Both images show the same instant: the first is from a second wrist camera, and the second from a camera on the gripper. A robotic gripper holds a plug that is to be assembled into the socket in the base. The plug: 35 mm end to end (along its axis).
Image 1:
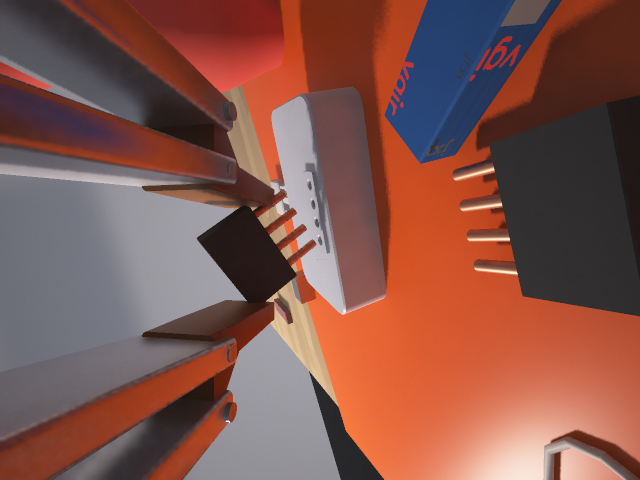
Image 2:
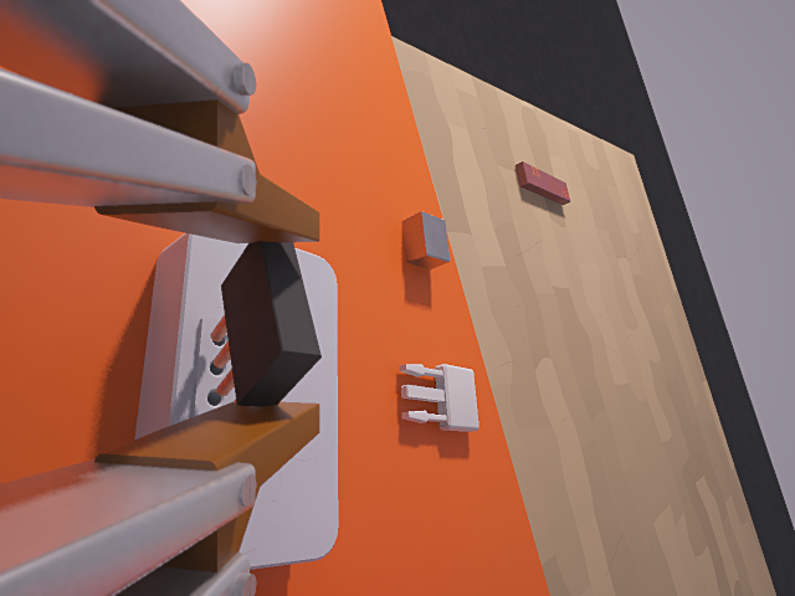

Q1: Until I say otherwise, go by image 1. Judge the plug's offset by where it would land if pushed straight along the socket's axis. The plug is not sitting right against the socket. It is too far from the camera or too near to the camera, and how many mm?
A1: Too near to the camera, by 2.9 mm.

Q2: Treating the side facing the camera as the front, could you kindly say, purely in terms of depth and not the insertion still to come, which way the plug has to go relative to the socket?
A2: Toward the back

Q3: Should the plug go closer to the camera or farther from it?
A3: Farther

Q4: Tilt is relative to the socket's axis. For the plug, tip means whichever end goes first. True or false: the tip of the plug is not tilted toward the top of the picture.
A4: False

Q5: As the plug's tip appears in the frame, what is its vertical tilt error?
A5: Tip tilted up
